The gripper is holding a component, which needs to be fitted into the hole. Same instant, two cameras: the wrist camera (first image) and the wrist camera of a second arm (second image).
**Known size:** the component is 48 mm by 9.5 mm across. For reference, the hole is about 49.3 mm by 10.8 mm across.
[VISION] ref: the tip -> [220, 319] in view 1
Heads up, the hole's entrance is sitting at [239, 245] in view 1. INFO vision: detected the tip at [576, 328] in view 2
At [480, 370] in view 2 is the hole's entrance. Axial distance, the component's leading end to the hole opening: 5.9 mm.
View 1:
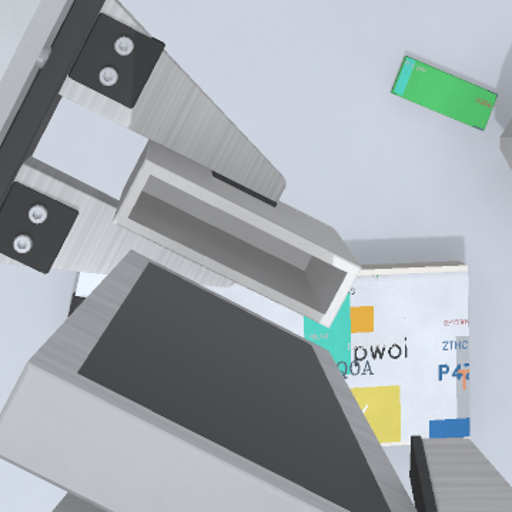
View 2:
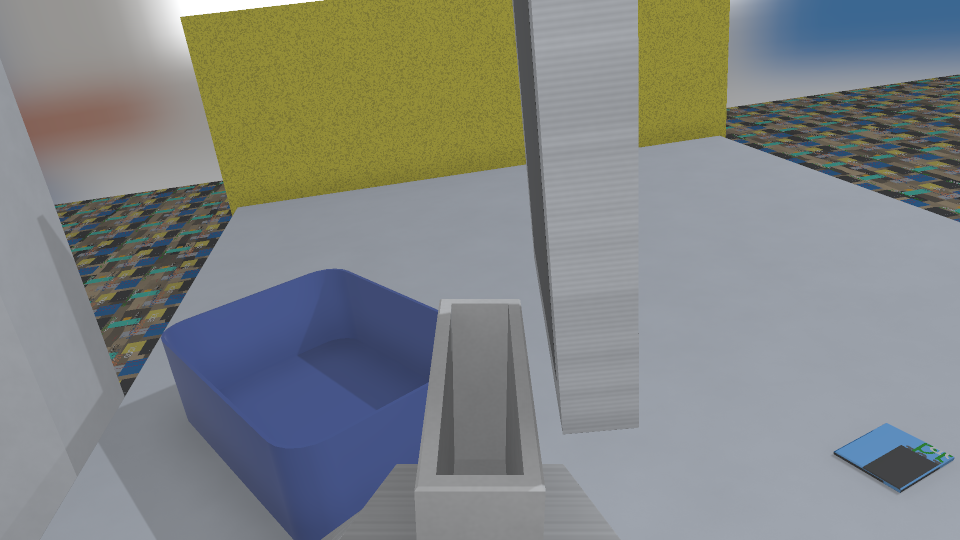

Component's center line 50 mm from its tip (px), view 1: [220, 372]
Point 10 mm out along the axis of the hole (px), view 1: [242, 257]
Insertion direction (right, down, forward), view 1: [-0.10, -0.12, 0.99]
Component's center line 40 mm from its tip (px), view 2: [561, 70]
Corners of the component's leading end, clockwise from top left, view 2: [537, 261], [582, 257], [633, 428], [566, 434]
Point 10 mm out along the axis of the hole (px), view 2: [480, 313]
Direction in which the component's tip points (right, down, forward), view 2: [0.11, 0.87, 0.47]
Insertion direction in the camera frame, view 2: [0.00, 0.92, 0.38]
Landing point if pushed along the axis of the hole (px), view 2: [574, 361]
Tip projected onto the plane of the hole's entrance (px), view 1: [219, 311]

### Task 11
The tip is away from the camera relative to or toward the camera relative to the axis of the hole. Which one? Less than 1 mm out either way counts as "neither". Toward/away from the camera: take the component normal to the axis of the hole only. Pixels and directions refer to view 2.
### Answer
Away

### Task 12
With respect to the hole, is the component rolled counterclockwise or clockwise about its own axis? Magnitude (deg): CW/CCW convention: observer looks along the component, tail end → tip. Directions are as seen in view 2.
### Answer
0°

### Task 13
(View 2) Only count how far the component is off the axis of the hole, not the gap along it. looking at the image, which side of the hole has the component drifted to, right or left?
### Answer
right

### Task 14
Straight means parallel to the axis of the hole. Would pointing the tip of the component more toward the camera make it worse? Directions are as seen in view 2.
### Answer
No

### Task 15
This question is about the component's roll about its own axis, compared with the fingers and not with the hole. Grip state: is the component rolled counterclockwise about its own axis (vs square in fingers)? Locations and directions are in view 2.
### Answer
No
